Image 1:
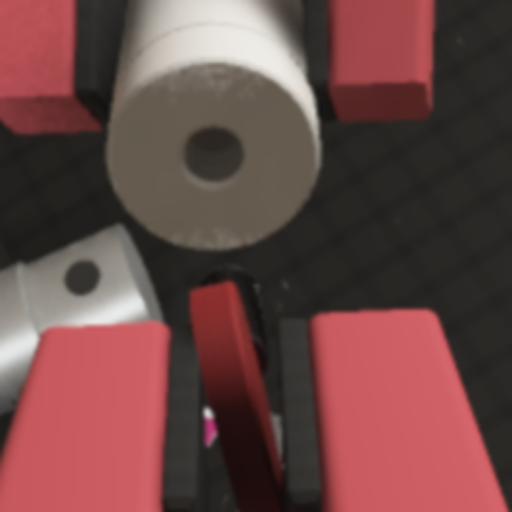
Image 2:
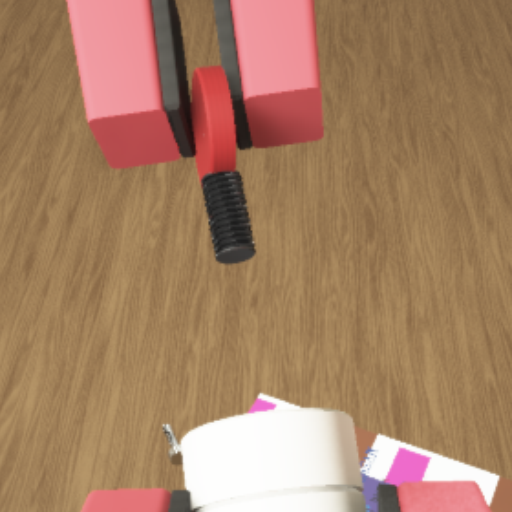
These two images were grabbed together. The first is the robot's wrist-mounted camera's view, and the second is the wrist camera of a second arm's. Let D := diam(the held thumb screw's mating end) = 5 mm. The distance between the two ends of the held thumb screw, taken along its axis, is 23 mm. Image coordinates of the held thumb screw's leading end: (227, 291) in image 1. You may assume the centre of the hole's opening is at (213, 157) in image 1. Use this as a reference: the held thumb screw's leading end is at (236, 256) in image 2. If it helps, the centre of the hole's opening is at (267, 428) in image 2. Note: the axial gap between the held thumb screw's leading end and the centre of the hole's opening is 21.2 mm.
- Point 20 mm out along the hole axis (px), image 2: (244, 259)
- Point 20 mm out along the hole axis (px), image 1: (212, 266)
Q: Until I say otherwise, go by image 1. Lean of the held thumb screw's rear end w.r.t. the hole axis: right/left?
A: Right
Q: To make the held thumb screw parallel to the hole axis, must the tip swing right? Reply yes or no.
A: Yes
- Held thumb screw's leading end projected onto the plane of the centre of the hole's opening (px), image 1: (226, 173)
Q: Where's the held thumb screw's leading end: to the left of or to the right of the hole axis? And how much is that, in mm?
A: 1.1 mm right
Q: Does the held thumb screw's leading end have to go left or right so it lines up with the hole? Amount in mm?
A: 1.1 mm left
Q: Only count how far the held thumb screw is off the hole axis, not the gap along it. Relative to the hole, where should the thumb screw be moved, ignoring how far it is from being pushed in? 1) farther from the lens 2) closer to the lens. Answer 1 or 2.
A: 2
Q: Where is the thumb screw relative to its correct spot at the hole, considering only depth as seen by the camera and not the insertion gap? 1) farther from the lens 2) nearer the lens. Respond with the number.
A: 1
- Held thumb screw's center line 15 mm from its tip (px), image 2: (213, 141)
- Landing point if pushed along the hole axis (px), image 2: (258, 433)
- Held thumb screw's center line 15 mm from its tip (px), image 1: (240, 398)
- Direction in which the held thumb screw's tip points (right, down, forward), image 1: [-0.10, -0.37, 0.92]
